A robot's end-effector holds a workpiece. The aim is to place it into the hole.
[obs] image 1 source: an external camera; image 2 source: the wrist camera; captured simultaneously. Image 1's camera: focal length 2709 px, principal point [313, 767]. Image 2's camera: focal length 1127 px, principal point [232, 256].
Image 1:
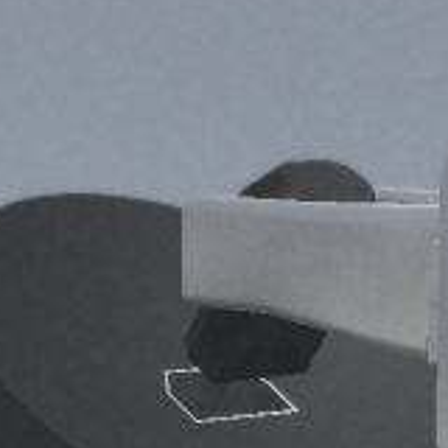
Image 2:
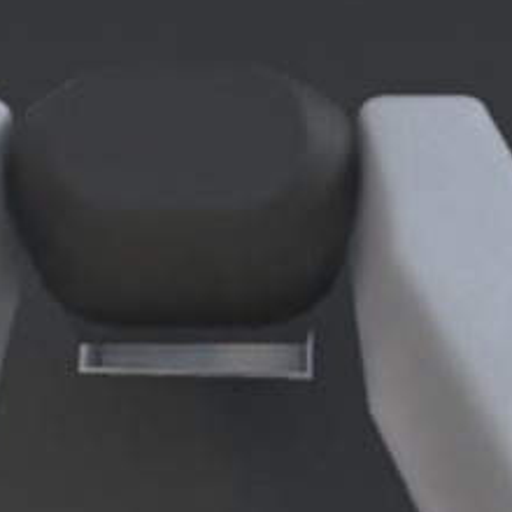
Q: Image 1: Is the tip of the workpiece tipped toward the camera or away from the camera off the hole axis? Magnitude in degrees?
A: away, 1.8°
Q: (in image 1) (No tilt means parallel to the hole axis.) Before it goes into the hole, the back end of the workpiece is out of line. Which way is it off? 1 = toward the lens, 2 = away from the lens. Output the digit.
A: 1
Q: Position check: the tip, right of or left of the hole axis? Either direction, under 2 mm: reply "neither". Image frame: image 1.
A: neither
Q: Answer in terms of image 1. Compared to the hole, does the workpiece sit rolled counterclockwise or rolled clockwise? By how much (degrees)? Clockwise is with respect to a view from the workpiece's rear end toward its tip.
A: counterclockwise, 1.5°
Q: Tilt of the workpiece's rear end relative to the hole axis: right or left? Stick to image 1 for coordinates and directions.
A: right
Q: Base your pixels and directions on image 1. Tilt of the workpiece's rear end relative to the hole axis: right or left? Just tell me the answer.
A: right
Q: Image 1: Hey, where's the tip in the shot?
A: [238, 357]
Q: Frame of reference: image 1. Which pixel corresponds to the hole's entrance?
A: [223, 392]
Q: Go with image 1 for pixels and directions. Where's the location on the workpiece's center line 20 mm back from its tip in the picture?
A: [292, 251]
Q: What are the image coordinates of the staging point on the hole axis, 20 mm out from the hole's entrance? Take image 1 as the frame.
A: [273, 284]
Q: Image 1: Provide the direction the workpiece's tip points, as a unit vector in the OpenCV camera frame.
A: [-0.42, 0.70, 0.58]
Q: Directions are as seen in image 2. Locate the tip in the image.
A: [194, 287]
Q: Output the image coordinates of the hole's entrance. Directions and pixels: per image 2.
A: [198, 312]
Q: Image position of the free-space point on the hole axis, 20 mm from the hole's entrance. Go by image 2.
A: [191, 231]
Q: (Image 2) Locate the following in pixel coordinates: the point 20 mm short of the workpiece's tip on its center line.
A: [186, 206]
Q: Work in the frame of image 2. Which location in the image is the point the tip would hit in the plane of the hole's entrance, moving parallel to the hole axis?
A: [196, 311]
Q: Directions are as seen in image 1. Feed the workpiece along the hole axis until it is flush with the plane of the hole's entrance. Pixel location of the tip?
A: [222, 392]
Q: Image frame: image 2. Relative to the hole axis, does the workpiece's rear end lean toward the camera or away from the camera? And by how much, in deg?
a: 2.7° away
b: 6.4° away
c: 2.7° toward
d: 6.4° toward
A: c
